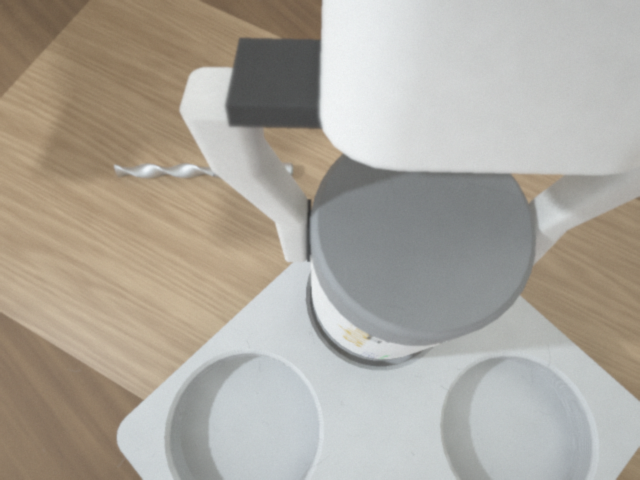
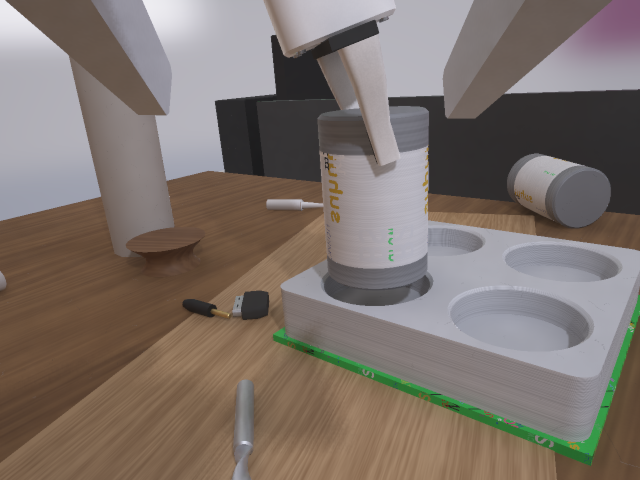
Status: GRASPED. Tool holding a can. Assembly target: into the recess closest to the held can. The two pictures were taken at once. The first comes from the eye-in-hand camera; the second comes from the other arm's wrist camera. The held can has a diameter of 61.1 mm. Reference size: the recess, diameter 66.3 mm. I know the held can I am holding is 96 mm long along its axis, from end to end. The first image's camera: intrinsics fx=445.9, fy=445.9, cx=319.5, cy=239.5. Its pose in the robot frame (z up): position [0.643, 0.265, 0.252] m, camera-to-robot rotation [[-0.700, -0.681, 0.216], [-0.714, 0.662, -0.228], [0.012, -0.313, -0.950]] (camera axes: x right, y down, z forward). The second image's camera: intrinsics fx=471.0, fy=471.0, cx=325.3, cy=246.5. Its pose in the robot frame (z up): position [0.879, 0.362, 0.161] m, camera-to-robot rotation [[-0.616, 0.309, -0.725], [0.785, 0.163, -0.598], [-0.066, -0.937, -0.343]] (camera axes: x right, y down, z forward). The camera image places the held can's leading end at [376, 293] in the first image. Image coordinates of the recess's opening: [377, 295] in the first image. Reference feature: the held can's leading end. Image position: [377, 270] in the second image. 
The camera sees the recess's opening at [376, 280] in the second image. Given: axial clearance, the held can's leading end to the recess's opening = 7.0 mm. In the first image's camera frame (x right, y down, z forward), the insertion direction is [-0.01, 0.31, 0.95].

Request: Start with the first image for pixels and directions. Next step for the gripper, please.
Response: It's lined up and straight, so push it straight in.
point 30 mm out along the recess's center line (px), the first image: [387, 281]
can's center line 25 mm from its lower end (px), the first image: [384, 281]
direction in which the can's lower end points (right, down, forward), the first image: [-0.01, 0.31, 0.95]
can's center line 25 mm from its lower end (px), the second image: [376, 232]
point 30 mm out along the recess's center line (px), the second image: [374, 235]
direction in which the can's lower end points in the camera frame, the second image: [0.07, 0.94, 0.34]
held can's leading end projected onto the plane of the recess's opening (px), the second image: [377, 280]
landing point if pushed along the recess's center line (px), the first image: [375, 296]

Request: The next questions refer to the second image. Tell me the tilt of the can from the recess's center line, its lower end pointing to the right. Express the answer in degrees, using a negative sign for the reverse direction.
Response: 0
